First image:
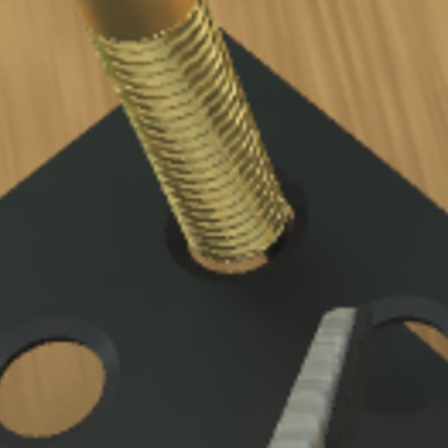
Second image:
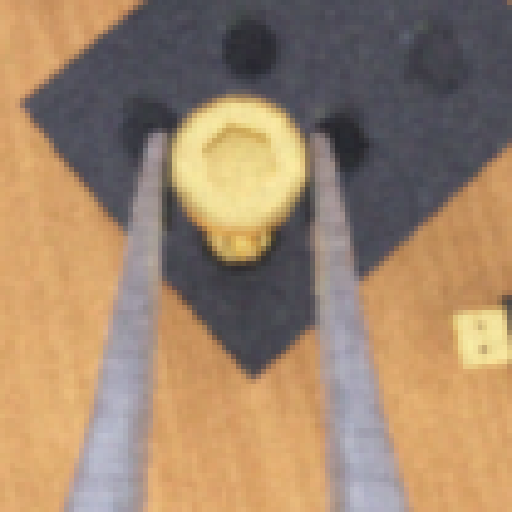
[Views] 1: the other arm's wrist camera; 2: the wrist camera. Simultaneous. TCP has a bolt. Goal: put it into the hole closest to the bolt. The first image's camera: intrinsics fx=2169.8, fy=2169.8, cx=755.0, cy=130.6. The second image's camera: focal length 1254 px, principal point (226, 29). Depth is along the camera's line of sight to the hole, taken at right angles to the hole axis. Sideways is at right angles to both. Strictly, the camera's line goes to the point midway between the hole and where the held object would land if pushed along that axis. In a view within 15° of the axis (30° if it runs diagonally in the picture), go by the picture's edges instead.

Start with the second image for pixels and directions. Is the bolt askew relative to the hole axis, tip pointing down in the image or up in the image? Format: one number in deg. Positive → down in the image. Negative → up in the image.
0

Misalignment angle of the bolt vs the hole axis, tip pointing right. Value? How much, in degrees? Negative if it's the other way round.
0

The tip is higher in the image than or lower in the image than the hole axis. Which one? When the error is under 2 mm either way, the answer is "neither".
neither
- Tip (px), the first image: (237, 220)
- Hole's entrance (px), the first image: (236, 220)
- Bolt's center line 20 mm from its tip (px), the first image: (193, 118)
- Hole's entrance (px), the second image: (238, 231)
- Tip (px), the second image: (238, 231)
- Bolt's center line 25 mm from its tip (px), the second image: (238, 214)
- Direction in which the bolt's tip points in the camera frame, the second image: [0.01, 0.28, 0.96]
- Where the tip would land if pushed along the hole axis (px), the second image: (238, 231)
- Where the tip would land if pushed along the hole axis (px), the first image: (237, 220)

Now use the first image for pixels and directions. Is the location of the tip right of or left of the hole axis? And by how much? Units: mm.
0.1 mm right
